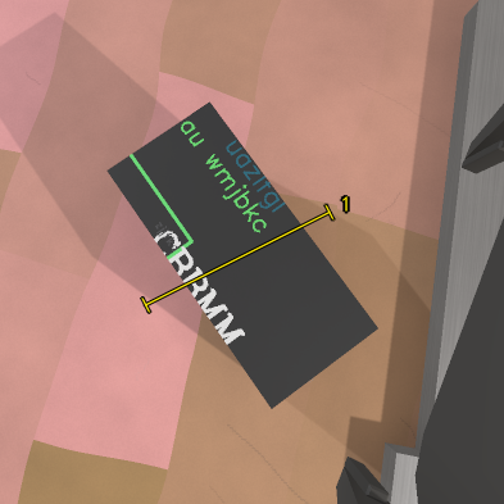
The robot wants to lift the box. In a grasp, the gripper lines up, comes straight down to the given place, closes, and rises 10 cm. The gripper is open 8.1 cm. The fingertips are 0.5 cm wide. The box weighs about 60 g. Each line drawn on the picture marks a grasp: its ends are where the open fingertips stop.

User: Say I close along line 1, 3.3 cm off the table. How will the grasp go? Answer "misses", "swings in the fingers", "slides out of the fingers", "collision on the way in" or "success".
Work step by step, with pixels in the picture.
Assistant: Open fingertips: (145, 304) and (329, 212)
Way in: clear.
The fingers overlap it by 2.0 cm from their tips.
Width at the pads: 4.5 cm
Once gripped, the pads press on it about 10° from head-on.
Weight: about 60 g
Center of mass: (236, 254), 0.2 cm horizontally from the middle of where it's gripped
The pads can hold that.
Answer: success
